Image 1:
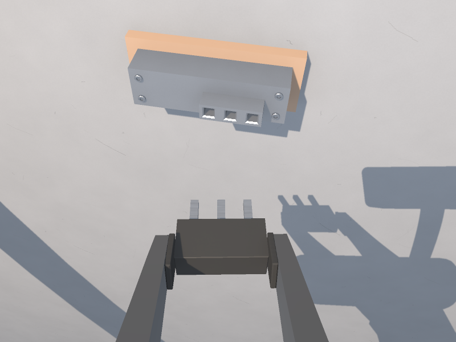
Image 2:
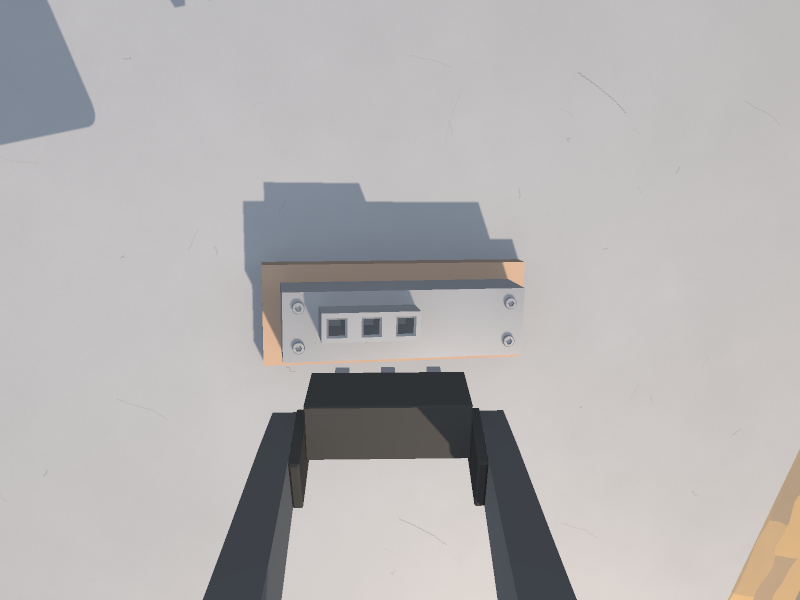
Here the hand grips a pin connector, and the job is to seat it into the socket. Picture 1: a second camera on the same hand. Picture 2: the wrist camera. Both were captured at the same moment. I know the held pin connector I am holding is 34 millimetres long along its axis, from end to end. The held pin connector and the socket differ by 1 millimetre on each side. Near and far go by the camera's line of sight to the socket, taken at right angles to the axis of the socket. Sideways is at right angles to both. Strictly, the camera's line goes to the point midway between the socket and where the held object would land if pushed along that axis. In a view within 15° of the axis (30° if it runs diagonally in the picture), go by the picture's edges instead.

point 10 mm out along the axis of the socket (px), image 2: (376, 334)
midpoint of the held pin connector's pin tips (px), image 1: (221, 202)
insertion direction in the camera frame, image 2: [-0.19, -0.21, 0.96]
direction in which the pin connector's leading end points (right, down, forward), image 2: [-0.02, -0.30, 0.95]
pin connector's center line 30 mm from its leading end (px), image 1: (221, 258)
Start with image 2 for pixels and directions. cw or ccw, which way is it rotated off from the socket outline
ccw
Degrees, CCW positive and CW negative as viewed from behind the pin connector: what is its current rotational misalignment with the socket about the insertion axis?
1.8°
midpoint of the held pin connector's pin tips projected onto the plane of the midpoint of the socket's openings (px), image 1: (238, 119)
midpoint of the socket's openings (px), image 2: (371, 327)
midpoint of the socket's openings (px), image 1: (230, 115)
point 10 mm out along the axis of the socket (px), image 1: (227, 128)
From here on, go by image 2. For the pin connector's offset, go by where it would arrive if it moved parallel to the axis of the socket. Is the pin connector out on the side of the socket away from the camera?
No
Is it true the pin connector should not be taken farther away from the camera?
No
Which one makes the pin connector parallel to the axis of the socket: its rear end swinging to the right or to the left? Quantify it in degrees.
right, 11.2°
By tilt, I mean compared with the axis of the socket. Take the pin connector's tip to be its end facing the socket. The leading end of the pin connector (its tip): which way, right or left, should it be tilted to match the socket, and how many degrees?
Left, 11.2°
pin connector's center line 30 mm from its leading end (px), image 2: (388, 425)
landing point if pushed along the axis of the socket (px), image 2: (358, 322)
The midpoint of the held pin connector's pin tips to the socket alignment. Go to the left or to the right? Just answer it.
right
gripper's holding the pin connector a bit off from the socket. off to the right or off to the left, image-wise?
to the left
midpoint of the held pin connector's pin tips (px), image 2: (387, 373)
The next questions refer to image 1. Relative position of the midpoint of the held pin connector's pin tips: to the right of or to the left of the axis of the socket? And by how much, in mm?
right, 5 mm
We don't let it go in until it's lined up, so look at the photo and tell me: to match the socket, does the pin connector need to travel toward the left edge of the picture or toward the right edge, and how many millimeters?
Toward the left edge, 5 mm
